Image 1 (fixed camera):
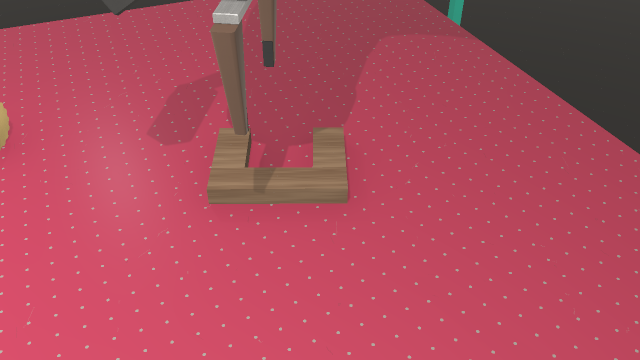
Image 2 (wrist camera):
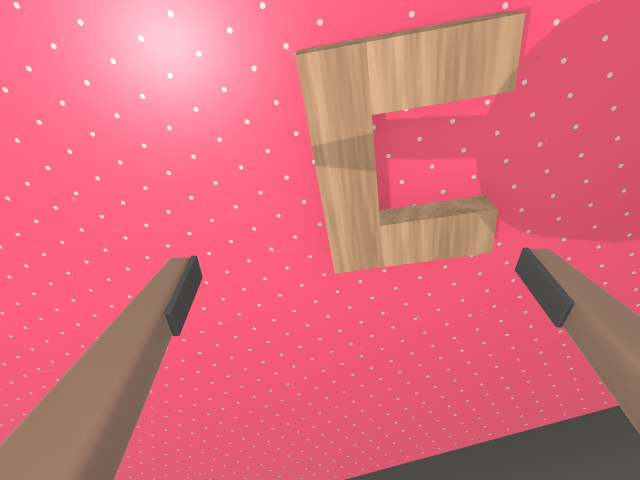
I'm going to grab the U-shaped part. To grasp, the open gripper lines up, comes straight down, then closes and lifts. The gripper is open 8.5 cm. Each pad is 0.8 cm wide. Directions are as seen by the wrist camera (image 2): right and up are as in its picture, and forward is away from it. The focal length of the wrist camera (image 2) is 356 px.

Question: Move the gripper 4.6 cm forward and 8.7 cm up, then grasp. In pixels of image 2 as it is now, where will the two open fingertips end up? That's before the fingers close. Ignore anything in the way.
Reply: (239, 36) and (454, 31)

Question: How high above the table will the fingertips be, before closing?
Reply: 0.3 cm

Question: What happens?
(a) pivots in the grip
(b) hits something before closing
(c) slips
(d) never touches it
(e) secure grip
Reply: b

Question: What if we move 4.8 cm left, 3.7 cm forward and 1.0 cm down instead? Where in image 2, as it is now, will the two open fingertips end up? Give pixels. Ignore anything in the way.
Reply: (106, 284) and (334, 279)

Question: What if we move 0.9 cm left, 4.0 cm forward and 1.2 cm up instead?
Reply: (212, 227) and (436, 222)
